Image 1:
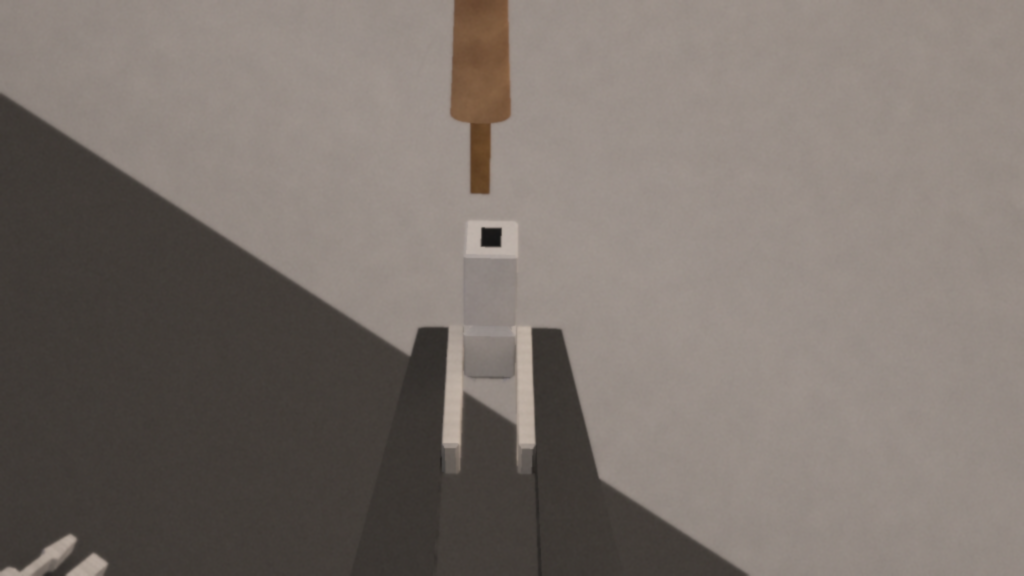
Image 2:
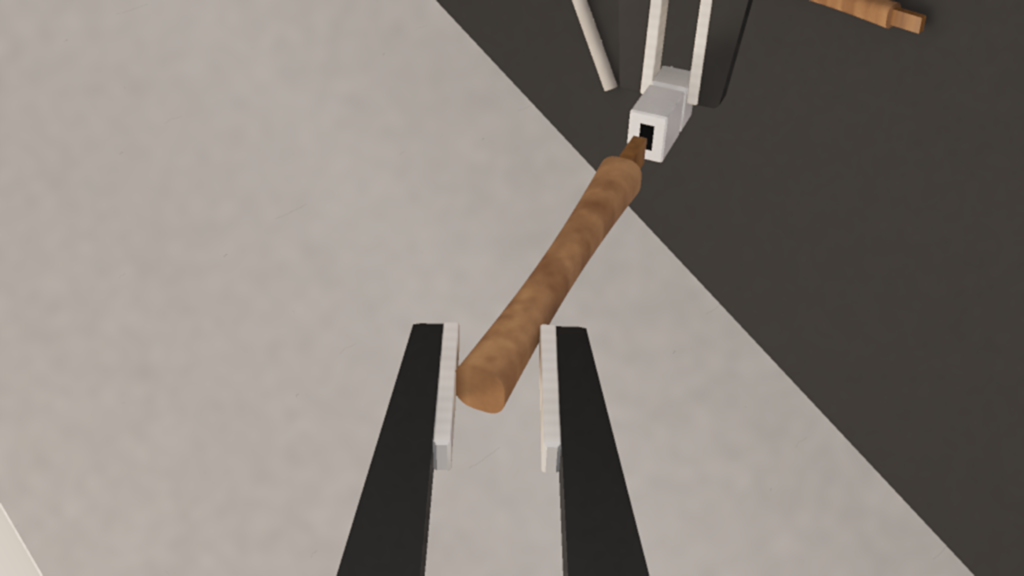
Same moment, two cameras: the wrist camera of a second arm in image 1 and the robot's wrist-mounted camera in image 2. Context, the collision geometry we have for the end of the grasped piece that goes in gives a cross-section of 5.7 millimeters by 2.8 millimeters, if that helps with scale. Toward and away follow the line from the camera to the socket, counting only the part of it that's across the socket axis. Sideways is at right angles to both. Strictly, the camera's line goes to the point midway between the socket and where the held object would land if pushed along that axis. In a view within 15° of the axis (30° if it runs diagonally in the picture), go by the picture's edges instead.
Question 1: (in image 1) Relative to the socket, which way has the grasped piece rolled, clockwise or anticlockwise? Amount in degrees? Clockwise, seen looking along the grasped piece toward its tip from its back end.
0 degrees
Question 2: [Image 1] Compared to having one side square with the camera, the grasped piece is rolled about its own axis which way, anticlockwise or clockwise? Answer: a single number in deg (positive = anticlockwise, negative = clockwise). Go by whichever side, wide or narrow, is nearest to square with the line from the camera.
-1
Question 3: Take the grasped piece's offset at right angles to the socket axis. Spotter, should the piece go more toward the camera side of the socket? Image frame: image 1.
No
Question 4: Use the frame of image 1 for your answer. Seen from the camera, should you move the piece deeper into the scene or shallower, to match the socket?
Deeper
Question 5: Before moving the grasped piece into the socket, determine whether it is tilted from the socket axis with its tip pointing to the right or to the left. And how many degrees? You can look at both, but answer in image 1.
0 degrees
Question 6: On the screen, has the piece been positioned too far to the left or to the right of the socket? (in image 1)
It has been positioned too far to the left.
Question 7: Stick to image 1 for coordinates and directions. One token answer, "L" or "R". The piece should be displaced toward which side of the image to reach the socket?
R
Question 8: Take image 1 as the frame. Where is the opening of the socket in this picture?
[491, 237]
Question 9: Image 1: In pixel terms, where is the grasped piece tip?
[480, 185]
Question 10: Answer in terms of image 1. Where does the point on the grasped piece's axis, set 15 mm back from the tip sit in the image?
[480, 85]
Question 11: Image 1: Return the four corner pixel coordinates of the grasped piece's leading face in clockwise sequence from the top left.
[471, 176], [490, 176], [489, 194], [469, 194]
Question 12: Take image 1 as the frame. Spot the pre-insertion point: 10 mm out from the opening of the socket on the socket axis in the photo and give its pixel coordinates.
[491, 177]
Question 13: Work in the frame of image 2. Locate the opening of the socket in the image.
[646, 137]
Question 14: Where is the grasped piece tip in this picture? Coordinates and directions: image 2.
[639, 148]
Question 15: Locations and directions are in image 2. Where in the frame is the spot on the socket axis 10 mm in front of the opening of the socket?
[630, 160]
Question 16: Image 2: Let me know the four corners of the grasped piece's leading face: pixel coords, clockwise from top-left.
[633, 134], [647, 137], [644, 162], [631, 159]
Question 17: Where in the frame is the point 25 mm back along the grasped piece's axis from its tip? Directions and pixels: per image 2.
[596, 213]
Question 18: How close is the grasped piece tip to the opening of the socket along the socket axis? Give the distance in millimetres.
10 mm
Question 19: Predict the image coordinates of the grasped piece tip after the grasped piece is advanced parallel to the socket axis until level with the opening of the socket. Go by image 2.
[655, 124]
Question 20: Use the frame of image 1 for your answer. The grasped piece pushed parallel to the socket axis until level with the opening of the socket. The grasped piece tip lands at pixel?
[480, 248]
